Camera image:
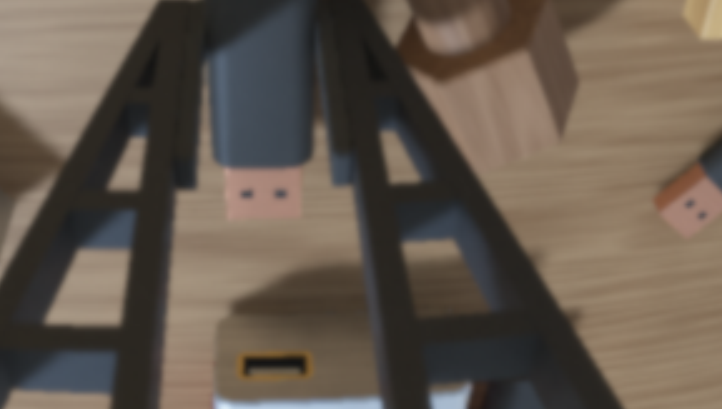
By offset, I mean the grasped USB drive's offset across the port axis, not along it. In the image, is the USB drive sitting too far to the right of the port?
No
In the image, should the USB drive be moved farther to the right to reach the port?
Yes
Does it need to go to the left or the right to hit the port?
right
